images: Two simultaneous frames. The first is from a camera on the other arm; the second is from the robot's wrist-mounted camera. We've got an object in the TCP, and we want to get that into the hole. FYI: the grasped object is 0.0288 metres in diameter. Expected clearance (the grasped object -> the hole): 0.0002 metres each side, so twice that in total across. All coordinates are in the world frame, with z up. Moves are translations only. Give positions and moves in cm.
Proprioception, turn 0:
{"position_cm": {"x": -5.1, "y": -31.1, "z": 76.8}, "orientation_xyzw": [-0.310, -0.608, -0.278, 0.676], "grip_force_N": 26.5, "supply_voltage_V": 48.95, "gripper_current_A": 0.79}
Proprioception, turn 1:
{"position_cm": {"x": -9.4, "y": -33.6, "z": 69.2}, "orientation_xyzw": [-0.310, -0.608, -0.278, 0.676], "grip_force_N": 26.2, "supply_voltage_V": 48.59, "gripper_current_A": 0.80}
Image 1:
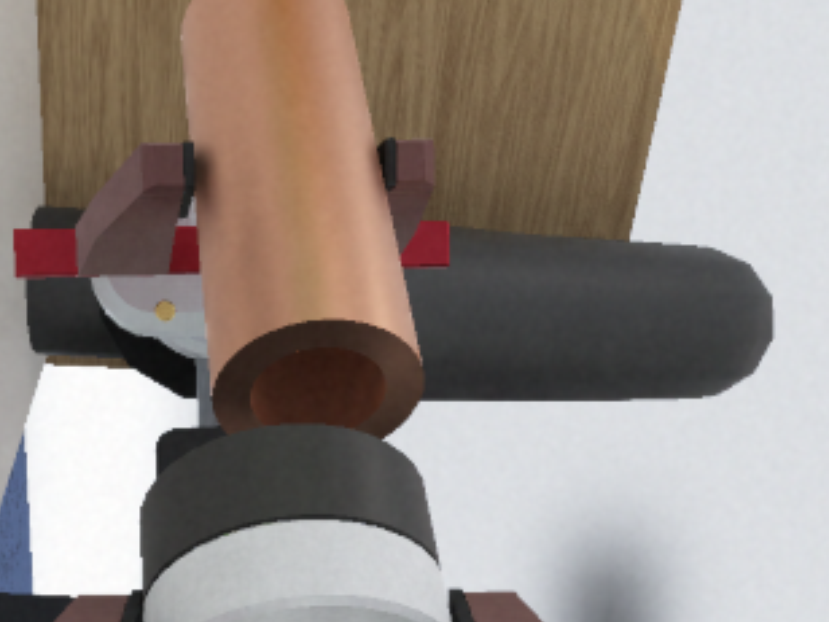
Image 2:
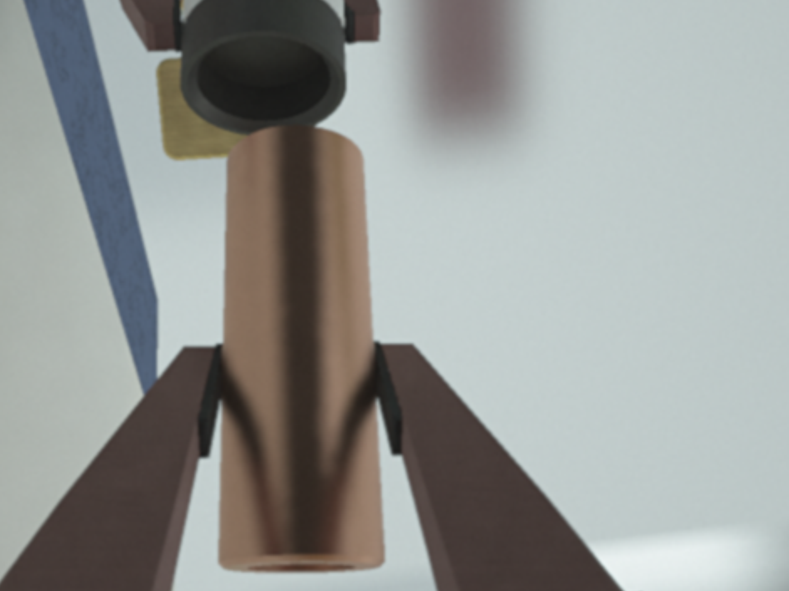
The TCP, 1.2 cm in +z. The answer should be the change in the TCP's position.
{"x": 0.0, "y": 0.0, "z": 1.2}

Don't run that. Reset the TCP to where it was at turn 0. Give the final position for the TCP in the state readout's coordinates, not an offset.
{"x": -5.1, "y": -31.1, "z": 76.8}
